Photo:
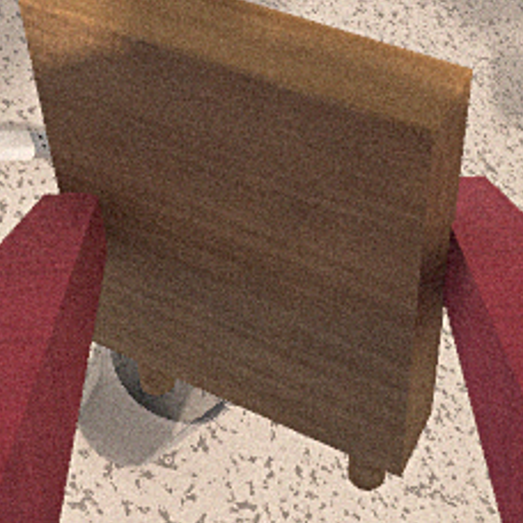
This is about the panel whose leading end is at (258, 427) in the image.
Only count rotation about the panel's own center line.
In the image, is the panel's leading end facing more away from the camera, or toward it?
away

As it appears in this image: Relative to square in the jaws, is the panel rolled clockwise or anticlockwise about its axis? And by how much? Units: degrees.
30° clockwise

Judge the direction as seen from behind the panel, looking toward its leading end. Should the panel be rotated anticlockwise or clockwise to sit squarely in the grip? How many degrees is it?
30° anticlockwise
